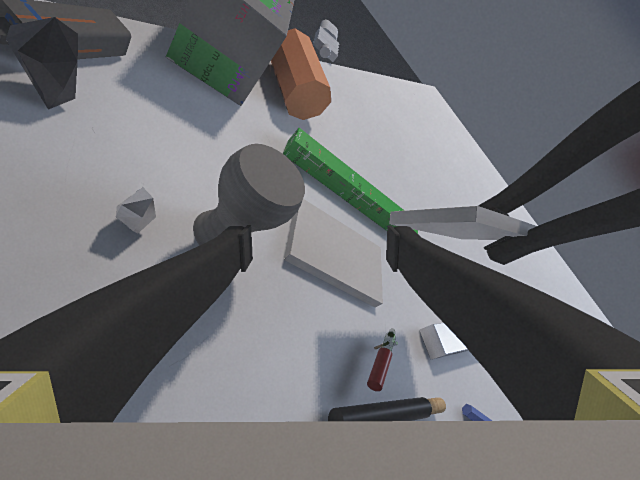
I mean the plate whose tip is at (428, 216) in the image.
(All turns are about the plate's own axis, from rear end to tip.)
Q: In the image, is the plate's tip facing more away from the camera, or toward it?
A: Toward
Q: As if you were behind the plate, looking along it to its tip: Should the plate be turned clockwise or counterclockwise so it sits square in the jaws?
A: Clockwise
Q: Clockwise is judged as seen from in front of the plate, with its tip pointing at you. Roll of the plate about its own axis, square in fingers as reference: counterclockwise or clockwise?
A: Clockwise
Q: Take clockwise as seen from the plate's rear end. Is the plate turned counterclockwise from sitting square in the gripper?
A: Yes
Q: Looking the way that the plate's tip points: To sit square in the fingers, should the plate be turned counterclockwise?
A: No
